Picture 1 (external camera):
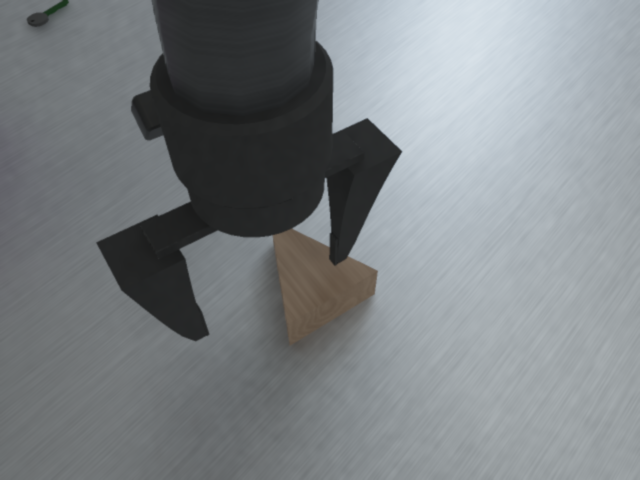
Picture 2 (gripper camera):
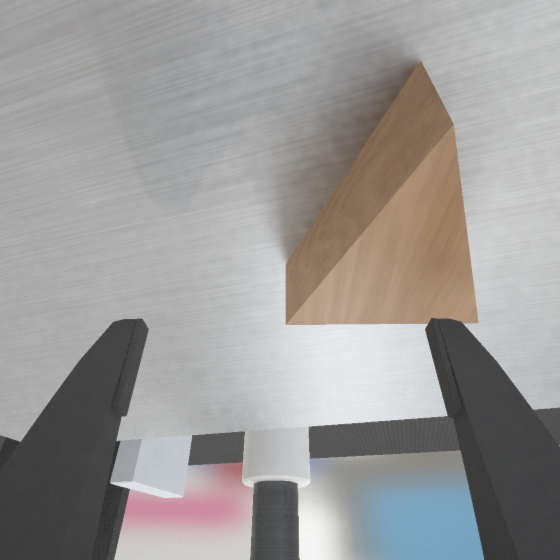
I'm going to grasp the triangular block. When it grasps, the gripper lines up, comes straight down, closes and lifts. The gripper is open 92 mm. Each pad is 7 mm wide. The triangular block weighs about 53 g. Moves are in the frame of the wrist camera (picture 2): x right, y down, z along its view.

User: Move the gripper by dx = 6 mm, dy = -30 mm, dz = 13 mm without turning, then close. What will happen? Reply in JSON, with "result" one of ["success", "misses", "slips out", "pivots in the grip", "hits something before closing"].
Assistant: {"result": "hits something before closing"}

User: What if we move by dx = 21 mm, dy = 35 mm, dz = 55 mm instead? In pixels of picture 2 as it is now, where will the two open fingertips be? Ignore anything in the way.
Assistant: (231, 382) and (425, 382)

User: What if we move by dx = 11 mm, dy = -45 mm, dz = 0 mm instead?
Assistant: (180, 186) and (461, 185)

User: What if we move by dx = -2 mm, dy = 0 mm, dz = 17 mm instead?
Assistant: (155, 318) and (403, 317)

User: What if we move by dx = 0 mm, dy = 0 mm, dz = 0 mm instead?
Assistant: (146, 322) and (427, 322)

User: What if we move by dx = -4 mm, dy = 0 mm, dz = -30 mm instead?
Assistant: (87, 337) and (459, 337)

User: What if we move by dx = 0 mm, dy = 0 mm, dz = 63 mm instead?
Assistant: (191, 308) and (376, 308)

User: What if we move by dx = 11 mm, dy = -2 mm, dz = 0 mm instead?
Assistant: (179, 316) and (460, 316)

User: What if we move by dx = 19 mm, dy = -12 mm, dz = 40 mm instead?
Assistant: (223, 284) and (435, 283)
